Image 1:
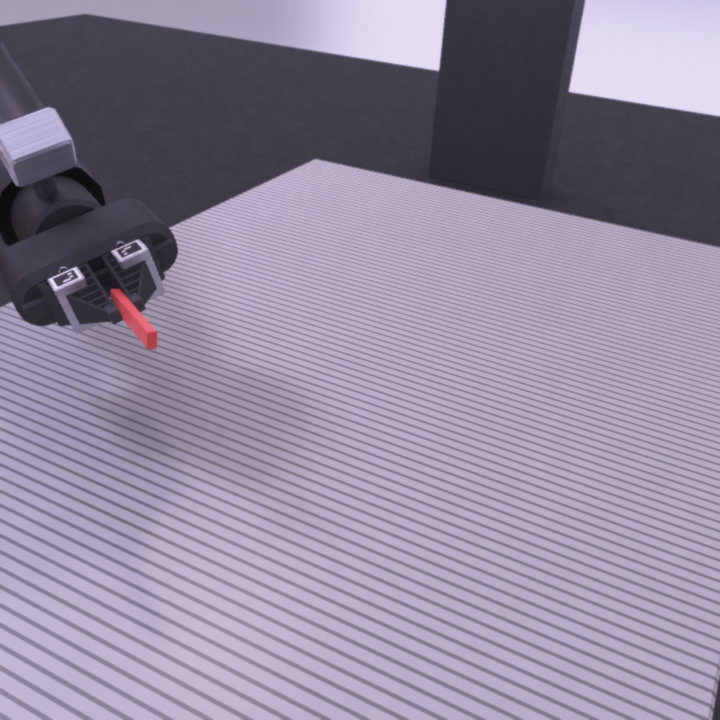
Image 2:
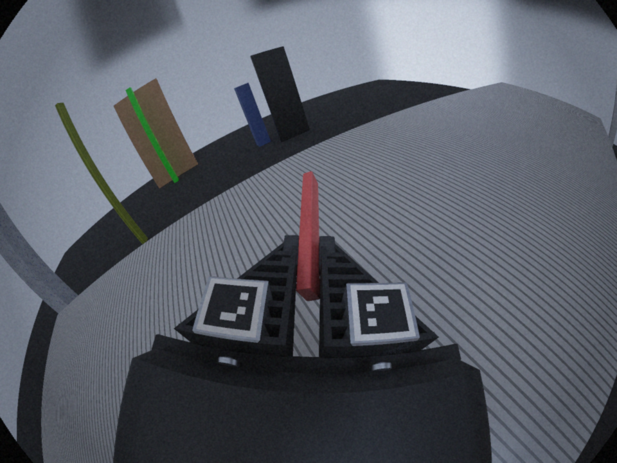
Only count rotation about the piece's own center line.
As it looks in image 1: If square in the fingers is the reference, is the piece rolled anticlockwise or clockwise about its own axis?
Clockwise

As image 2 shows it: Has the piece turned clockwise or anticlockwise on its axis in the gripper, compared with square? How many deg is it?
23° anticlockwise

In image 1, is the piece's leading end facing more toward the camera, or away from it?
Toward

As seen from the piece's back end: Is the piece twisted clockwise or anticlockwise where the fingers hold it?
Anticlockwise

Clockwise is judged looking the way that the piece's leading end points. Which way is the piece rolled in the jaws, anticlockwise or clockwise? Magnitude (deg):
23° anticlockwise
